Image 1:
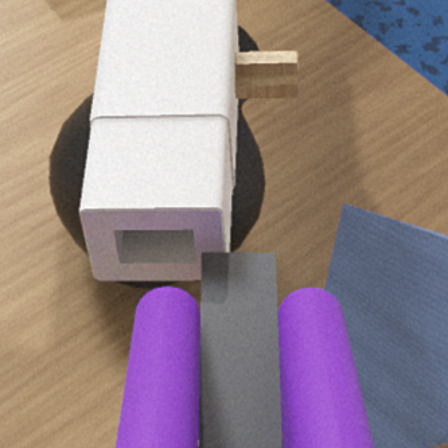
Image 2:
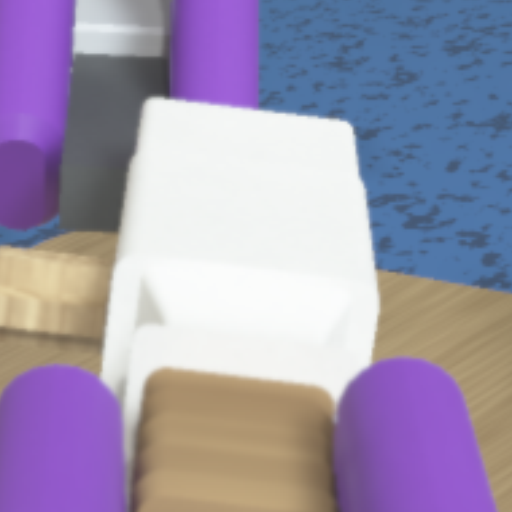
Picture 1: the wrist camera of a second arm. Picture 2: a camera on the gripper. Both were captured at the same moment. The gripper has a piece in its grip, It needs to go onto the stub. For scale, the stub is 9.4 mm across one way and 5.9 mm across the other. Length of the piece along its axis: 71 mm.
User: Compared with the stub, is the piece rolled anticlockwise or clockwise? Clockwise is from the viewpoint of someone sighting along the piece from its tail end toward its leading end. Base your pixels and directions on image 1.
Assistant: clockwise
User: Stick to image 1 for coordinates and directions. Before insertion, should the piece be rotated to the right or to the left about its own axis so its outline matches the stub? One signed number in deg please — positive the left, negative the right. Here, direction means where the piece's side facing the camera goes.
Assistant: -4
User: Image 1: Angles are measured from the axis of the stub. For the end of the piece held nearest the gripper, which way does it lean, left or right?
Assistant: right
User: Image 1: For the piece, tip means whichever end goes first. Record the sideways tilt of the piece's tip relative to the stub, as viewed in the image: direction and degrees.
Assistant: Left, 2°
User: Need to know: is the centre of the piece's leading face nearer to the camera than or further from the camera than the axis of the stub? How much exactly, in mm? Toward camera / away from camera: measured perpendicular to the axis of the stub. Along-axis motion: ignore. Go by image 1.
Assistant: nearer, 1.9 mm
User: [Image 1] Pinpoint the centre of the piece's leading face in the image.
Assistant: (155, 246)
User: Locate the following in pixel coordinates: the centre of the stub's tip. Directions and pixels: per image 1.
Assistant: (238, 267)
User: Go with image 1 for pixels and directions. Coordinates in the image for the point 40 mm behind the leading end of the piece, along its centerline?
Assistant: (174, 38)
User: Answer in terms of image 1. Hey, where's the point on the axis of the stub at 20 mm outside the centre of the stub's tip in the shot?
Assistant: (237, 154)
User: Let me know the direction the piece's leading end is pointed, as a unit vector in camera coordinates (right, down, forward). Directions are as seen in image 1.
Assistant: [-0.06, 0.79, -0.60]
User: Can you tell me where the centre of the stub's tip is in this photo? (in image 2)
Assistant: (114, 200)
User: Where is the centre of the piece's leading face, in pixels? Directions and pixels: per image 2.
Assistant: (238, 189)
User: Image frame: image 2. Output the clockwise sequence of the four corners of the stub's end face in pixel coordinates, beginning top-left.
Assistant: (61, 165), (170, 170), (166, 235), (58, 230)
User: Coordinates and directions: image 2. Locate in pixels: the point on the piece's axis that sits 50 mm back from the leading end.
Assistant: (233, 421)
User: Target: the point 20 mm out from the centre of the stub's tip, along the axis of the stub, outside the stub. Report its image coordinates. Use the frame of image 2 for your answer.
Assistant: (109, 280)
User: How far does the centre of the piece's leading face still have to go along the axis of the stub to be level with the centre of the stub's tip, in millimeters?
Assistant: 1.6 mm
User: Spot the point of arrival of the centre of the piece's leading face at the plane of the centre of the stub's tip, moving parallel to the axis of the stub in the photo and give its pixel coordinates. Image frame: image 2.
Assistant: (237, 183)
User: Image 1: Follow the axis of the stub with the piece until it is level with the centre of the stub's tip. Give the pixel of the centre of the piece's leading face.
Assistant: (155, 256)
